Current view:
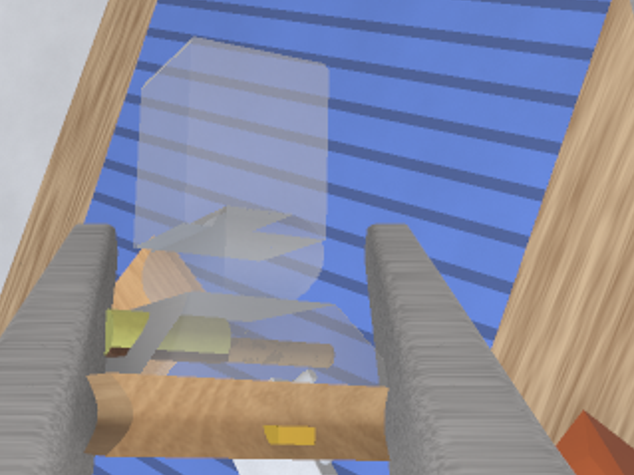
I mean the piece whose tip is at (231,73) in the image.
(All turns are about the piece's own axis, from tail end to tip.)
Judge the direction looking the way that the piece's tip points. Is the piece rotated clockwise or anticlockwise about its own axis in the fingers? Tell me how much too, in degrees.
24° clockwise
